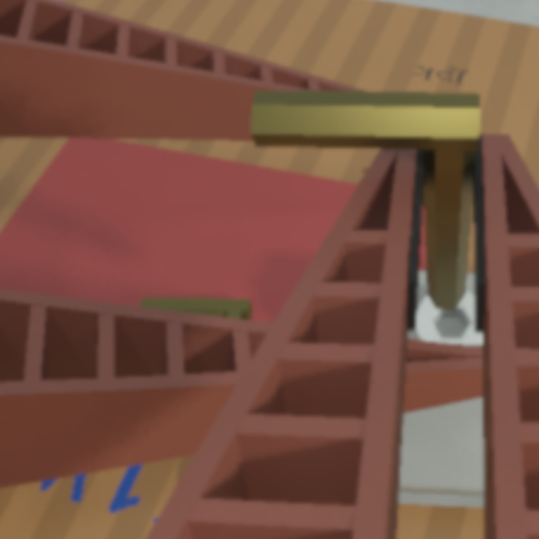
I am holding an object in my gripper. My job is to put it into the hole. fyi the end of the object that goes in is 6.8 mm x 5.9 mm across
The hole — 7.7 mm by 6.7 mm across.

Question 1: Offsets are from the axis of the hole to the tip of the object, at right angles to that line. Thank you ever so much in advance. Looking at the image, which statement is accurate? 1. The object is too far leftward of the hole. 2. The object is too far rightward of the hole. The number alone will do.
1
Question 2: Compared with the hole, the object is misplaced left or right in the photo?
Left
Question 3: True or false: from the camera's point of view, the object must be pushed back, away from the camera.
True
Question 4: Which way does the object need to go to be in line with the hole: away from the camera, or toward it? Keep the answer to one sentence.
It needs to go away from the camera.
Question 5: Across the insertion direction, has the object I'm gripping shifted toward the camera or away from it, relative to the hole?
It has shifted toward the camera.
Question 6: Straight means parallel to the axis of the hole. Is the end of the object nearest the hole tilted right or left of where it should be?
right
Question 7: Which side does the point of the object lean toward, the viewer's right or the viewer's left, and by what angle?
The viewer's right, 2°
